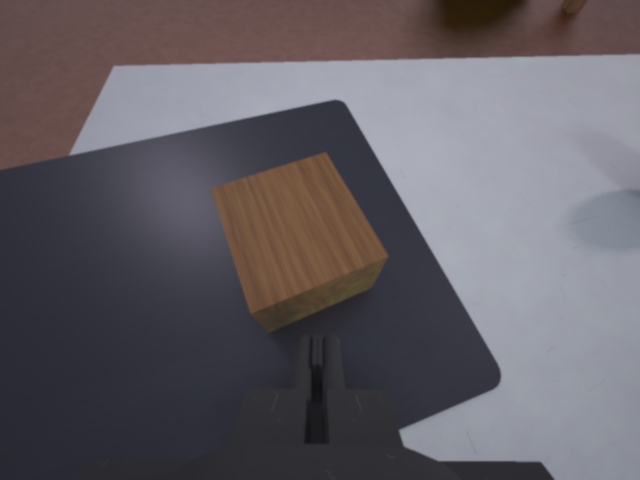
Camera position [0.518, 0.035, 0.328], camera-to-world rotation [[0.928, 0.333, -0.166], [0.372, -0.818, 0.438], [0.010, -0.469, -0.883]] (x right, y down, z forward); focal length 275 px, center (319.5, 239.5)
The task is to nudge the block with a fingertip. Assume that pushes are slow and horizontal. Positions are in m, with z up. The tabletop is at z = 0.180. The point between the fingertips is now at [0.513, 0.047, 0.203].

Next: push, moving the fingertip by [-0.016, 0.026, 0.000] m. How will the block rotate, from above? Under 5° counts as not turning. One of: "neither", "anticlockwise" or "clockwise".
neither
